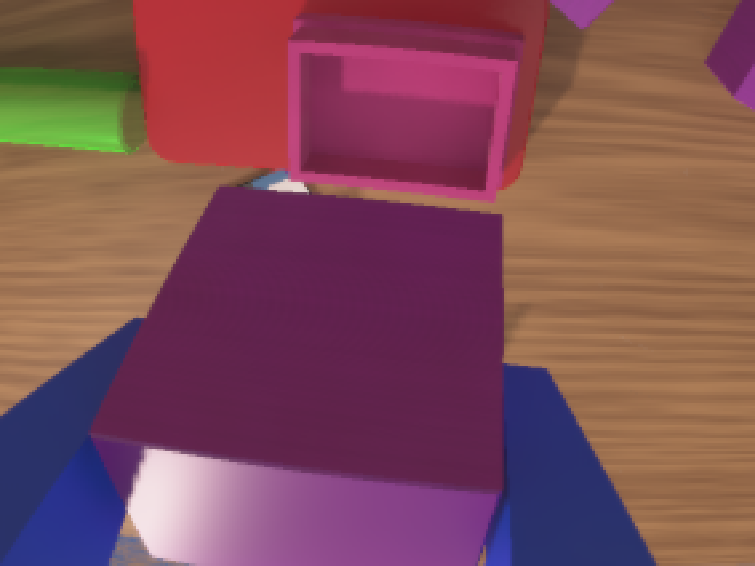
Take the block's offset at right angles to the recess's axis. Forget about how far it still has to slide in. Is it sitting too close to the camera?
Yes
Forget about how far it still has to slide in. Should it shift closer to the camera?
No
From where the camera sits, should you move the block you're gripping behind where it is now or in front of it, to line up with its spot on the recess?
Behind
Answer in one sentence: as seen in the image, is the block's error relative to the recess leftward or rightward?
Its error is rightward.
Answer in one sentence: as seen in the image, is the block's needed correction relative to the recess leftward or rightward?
Its needed correction is leftward.
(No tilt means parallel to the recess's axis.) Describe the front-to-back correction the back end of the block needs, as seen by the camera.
Leaning toward the camera
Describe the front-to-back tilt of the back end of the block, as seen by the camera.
Leaning away from the camera
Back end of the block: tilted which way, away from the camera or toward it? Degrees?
Away from the camera, 3°
